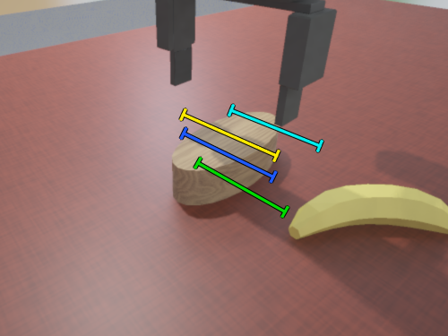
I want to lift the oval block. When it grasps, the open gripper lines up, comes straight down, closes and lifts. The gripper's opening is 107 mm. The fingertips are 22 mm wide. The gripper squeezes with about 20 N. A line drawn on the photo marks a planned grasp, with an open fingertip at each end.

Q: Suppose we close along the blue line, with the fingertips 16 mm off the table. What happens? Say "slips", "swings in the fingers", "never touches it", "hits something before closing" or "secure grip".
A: secure grip
